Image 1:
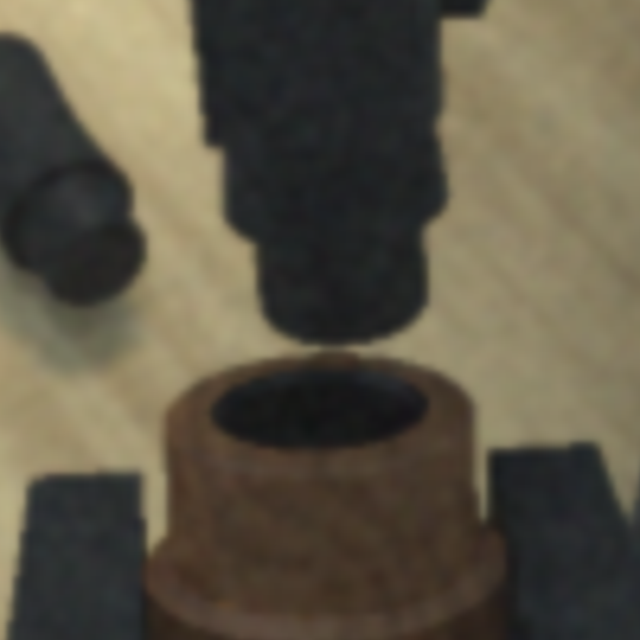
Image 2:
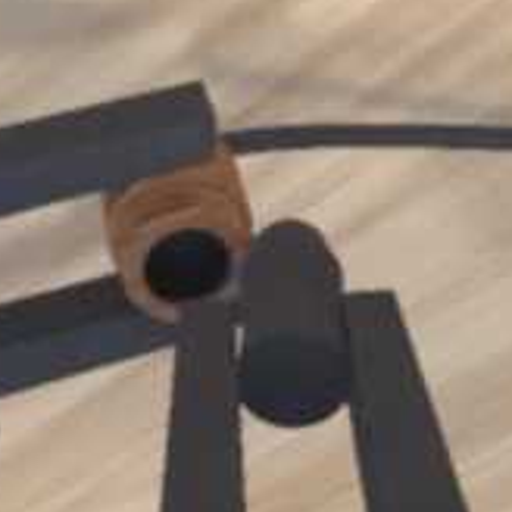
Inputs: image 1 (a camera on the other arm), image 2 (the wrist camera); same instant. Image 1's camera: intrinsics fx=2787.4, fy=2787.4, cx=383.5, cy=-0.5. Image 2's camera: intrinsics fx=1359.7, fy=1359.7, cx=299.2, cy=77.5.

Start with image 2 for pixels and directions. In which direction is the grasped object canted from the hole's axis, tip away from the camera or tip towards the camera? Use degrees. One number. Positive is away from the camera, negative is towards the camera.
+2
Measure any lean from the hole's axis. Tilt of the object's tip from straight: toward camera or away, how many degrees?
Away, 2°
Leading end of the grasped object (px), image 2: (290, 250)
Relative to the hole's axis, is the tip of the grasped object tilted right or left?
Right
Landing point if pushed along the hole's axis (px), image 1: (345, 320)
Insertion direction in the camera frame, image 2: [-0.19, -0.41, 0.89]
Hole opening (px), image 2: (188, 268)
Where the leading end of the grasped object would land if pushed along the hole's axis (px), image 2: (288, 247)
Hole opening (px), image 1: (319, 407)
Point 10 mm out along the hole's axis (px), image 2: (197, 310)
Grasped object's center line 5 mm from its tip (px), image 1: (338, 232)
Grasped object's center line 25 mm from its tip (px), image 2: (293, 364)
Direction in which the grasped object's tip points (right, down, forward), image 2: [-0.02, -0.41, 0.91]
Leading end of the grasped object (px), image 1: (345, 305)
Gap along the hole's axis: 1 mm
